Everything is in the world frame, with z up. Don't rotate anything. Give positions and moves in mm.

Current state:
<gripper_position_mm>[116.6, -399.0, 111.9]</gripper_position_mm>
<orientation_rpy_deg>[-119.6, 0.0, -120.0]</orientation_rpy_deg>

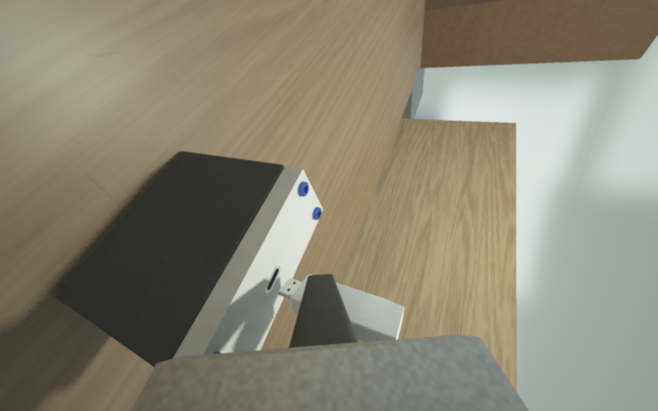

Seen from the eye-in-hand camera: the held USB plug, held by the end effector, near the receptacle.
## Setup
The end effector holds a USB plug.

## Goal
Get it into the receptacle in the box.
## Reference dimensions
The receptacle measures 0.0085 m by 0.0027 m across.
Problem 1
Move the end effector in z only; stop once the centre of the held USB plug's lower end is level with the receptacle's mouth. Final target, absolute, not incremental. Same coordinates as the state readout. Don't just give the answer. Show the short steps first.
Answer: Now at [116.6, -399.0, 111.9]
Move by [0.0, 0.0, -4.0]
x: 116.6 + 0.0 = 116.6
y: -399.0 + 0.0 = -399.0
z: 111.9 - 4.0 = 107.9
Final answer: [116.6, -399.0, 107.9]

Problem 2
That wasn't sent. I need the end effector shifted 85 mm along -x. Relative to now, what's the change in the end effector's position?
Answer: [-85.0, 0.0, 0.0]
